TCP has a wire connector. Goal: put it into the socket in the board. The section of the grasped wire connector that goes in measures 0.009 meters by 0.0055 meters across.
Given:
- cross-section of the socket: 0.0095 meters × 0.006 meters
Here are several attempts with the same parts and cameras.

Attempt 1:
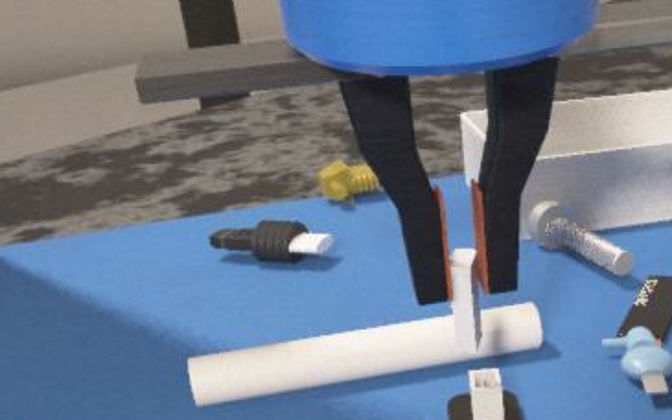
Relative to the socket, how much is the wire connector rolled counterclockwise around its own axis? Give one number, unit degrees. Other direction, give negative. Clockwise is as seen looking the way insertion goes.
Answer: -14
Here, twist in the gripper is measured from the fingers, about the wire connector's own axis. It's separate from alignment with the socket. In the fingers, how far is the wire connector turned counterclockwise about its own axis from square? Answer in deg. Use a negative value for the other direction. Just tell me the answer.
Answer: -22
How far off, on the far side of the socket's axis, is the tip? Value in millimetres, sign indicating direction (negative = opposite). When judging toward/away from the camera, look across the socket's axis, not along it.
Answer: -1.7
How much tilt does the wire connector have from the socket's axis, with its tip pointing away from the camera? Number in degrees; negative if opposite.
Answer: 7
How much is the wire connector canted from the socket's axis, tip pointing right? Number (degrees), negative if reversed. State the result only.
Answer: 0
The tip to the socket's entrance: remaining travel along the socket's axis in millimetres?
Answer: 11.9 mm

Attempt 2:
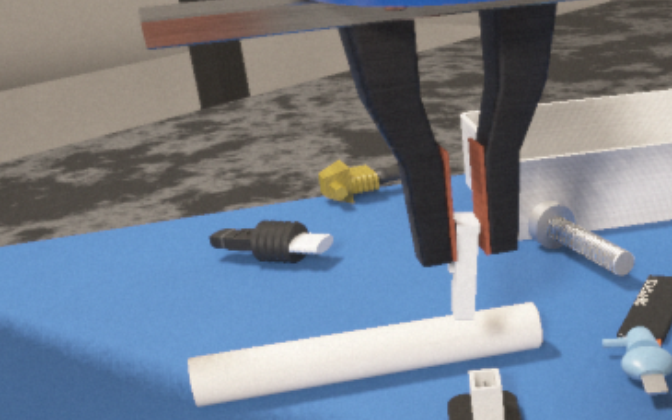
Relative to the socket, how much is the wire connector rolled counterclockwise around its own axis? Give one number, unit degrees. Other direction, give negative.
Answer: 2
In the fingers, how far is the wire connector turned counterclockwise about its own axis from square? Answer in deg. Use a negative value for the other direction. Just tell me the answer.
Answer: -13
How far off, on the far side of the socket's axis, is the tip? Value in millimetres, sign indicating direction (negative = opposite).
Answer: -1.1
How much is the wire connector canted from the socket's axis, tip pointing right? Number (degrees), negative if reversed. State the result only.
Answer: -7
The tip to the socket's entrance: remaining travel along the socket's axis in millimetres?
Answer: 21.2 mm

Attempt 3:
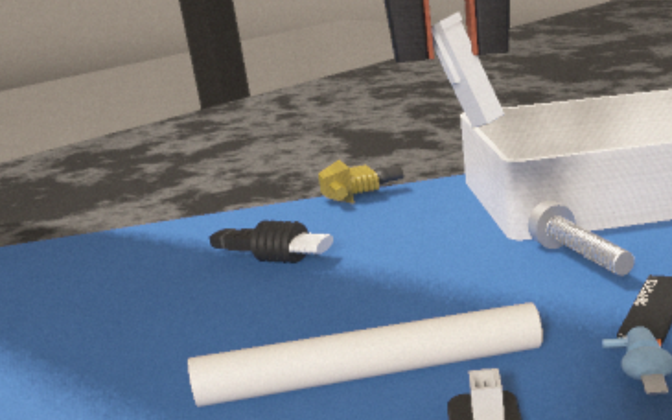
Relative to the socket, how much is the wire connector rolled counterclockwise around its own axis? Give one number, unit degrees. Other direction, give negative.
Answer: 28
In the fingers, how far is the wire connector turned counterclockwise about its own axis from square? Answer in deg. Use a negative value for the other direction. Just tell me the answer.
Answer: 21
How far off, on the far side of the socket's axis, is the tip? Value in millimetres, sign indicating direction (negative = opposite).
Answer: 8.9
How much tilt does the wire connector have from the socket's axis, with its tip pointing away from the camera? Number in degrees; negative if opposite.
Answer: -6
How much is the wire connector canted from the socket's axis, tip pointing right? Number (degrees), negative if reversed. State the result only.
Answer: 22
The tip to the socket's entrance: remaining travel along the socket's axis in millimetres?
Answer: 70.5 mm
